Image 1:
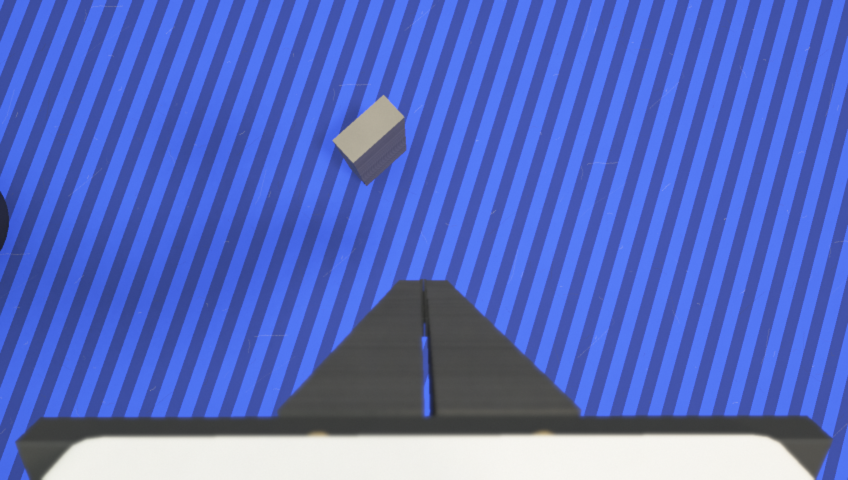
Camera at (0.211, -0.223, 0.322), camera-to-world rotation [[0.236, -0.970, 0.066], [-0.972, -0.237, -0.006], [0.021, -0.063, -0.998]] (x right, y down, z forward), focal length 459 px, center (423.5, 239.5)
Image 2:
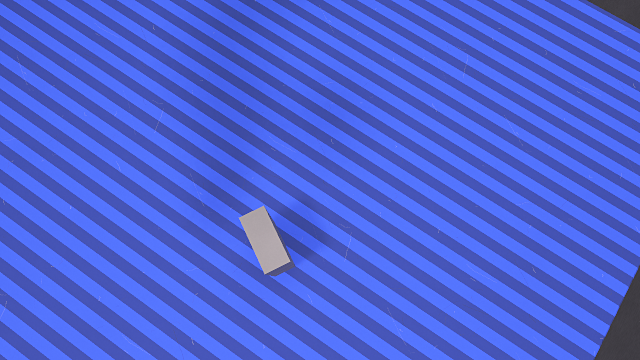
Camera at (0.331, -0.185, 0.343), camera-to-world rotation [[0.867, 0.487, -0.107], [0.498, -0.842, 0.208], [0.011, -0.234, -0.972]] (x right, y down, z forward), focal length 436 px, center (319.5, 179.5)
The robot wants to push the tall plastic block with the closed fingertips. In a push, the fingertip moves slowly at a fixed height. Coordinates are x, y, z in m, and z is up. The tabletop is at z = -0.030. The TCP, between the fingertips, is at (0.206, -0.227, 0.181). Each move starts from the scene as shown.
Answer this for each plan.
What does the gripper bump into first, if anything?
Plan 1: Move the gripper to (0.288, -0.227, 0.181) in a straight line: Nothing
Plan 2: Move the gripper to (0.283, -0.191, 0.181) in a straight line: Nothing
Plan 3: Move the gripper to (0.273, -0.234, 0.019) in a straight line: Nothing
